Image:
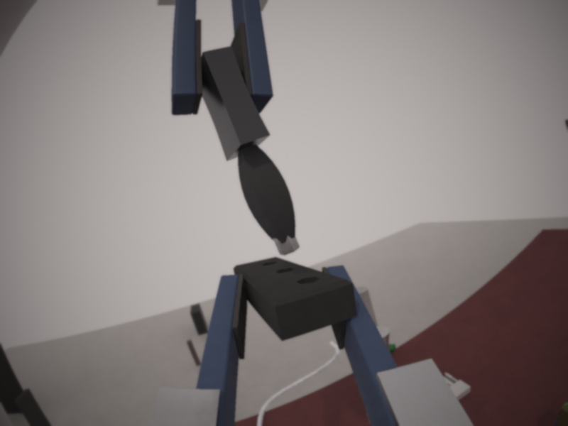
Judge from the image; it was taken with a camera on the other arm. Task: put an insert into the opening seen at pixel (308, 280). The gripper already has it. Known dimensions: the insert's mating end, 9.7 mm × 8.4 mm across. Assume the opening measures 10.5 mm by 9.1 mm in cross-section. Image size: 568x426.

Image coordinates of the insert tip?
[289, 251]

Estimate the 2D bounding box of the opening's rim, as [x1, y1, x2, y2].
[296, 276, 319, 283]

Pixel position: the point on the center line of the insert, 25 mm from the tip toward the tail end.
[268, 200]

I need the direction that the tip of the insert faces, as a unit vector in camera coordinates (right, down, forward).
[0.39, 0.92, 0.10]

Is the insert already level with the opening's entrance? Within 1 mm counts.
no

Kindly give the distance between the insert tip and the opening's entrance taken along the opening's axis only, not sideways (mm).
12.2

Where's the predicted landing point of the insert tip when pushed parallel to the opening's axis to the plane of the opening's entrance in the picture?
[294, 276]

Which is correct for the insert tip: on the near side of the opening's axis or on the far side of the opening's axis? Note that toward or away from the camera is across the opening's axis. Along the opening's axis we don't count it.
far side

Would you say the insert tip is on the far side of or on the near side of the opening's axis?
far side

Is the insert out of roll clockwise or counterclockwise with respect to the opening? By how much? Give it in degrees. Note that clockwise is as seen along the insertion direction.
4° counterclockwise

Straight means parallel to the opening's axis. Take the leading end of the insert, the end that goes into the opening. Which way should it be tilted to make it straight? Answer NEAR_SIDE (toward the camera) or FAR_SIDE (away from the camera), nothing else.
NEAR_SIDE

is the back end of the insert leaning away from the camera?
no

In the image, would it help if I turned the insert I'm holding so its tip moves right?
No

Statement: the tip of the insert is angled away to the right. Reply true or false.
true

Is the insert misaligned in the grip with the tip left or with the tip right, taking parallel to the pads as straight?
right

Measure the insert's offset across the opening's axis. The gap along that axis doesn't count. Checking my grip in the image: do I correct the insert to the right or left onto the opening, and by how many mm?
Right, 5.7 mm
